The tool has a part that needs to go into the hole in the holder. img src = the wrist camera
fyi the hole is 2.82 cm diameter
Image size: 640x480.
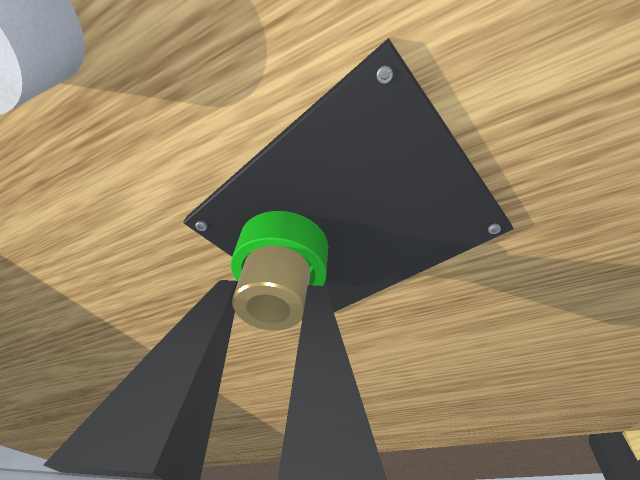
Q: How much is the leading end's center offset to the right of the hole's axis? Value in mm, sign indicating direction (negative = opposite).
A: -1
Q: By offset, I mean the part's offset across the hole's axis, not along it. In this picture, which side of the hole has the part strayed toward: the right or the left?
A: It has strayed toward the left.
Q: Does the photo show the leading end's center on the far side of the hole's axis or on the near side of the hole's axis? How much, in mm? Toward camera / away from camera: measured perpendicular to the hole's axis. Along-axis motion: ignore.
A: near side, 3 mm
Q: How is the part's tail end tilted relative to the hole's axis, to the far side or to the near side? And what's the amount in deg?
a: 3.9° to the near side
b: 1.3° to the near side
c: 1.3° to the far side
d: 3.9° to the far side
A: a
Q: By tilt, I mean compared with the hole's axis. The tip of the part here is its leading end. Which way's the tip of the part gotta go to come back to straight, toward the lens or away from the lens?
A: Toward
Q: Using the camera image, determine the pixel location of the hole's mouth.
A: (278, 273)
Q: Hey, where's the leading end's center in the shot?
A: (277, 270)
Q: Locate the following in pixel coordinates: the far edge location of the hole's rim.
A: (273, 295)
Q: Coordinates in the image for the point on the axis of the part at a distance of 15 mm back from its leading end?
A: (270, 301)
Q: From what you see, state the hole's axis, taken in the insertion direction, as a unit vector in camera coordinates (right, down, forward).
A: [0.05, -0.68, 0.73]
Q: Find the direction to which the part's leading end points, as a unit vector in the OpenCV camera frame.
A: [0.05, -0.63, 0.77]
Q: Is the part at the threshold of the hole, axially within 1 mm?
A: yes
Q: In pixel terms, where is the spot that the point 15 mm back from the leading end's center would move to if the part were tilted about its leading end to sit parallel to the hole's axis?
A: (270, 303)
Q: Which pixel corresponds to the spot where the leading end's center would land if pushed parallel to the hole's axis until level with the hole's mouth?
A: (277, 268)
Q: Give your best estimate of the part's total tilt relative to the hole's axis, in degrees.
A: 3.9°
